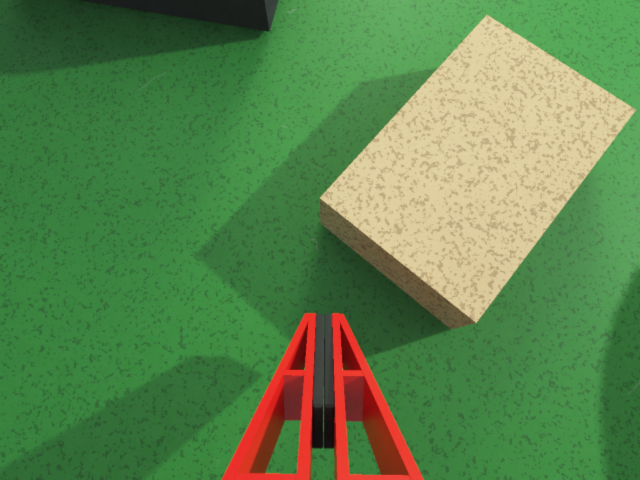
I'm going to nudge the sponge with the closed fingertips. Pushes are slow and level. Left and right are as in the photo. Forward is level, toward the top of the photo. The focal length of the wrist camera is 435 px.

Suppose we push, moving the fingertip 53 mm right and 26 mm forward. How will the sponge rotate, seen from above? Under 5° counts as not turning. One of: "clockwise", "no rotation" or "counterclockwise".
counterclockwise

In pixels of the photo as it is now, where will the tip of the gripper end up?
(489, 248)

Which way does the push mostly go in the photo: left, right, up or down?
right
